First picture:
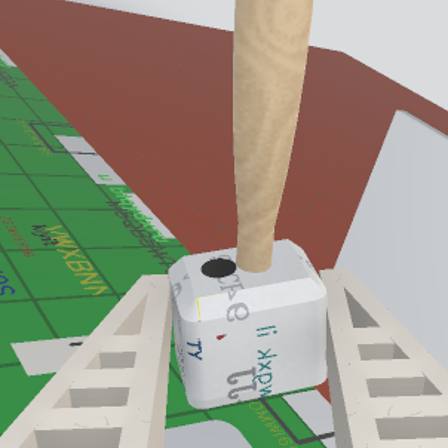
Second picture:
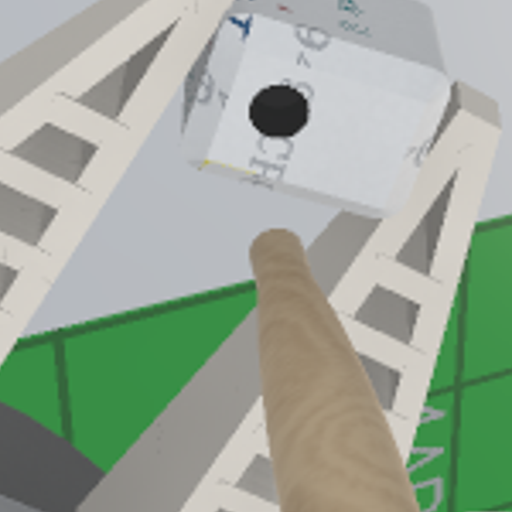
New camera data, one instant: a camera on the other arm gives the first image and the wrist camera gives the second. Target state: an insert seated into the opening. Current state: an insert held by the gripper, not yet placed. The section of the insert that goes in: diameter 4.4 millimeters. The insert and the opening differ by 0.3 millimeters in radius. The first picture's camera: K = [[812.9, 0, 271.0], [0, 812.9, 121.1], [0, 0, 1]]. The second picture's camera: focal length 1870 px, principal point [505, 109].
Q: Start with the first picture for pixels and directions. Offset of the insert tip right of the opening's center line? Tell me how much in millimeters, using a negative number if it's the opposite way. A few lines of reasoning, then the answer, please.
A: Tip at [253, 264], opening at [218, 267]
Gap along the axis ≈ 5.6 mm
Pushed straight in, it lands at [255, 302]
Its miss has a component of 34.3 px right
Scale that way ≈ 7.65 px/mm
Offset = 34.3 / 7.65 = 4.5 mm
Answer: 4.5
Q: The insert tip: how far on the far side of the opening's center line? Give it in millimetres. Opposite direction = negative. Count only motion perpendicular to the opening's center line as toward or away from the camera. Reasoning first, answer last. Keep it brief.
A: The first picture: tip at [253, 264], opening at [218, 267]
The second picture: tip at [275, 250], opening at [279, 111]
Let g be the gap along the axis, d the offset away from the first picture's camera, and s the offset to the right in the first picture
s ≈ 4.5 mm
In the first picture it looks 0.1 mm out along the axis: 0.85 g + 0.53 d - 0.01 s = 0.1
In the second picture it looks 11.2 mm out along the axis: 0.45 g - 0.77 d + 0.46 s = 11.2
Solving: g = 5.5 mm, d = -8.6 mm
Answer: -8.6
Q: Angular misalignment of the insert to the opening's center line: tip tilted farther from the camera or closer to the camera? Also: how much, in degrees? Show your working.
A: If it were straight, the insert would be seen about 58° from end-on
It's seen about 62° from end-on
Its back end leans 62 - 58 = 4° farther from the camera, so its tip points closer to the camera
Answer: Closer, 4°
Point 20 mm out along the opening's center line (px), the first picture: [209, 132]
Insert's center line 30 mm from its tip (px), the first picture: [272, 25]
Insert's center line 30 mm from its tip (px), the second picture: [340, 478]
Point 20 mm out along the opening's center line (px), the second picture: [282, 237]
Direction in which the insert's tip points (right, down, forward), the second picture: [-0.25, -0.44, 0.86]
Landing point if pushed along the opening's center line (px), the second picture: [275, 216]
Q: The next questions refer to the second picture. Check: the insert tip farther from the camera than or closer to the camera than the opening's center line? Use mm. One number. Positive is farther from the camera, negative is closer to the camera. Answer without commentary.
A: 9.7
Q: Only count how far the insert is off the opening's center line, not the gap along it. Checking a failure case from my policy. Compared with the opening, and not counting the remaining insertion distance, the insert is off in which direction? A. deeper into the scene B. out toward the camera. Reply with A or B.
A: A
